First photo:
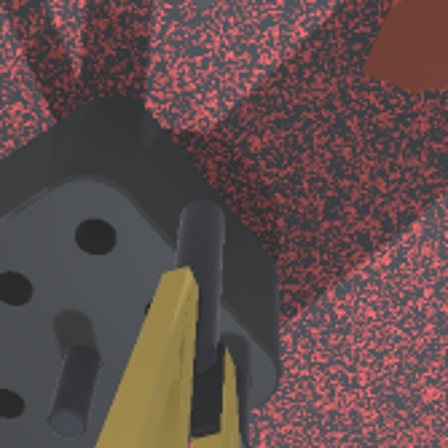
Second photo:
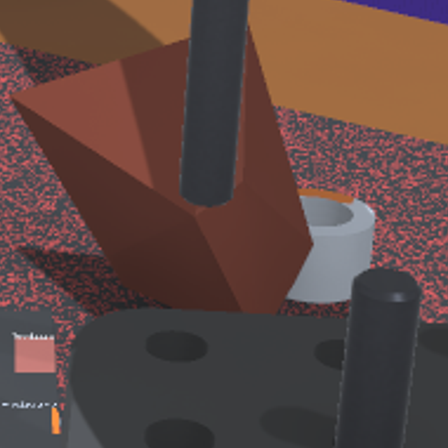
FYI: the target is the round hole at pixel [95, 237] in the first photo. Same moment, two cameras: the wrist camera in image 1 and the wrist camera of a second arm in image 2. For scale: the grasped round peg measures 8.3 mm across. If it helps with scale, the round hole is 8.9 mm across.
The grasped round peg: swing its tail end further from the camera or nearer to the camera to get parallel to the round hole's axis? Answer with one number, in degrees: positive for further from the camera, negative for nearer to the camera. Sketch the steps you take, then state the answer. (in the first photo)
If it were straight, the grasped round peg would be seen about 29° from end-on
It's seen about 29° from end-on
Its tail end leans 29 - 29 = 0°
Final answer: 0
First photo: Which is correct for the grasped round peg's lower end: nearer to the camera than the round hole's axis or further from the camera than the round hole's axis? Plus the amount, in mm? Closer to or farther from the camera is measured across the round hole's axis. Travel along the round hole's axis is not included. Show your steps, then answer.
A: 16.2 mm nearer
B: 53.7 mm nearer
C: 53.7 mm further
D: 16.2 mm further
The first photo: tip at (202, 216), round hole at (95, 237)
The second photo: tip at (205, 198), round hole at (176, 346)
Let g be the gap along the axis, d the offset away from the first photo's camera, and s the offset to the right in the first photo
s ≈ 20.0 mm
In the first photo it looks -9.1 mm out along the axis: 0.52 g + 0.85 d - 0.07 s = -9.1
In the second photo it looks 22.2 mm out along the axis: 0.88 g - 0.33 d + 0.33 s = 22.2
Solving: g = 11.7 mm, d = -16.2 mm
Final answer: A
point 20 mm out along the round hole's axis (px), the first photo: (81, 288)
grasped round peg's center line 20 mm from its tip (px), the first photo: (197, 271)
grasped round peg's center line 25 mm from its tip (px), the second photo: (217, 40)
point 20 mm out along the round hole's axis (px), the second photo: (186, 211)
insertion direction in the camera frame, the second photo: [-0.06, 0.95, 0.29]
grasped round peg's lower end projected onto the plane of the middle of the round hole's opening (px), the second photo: (200, 267)
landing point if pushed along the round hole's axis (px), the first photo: (205, 189)
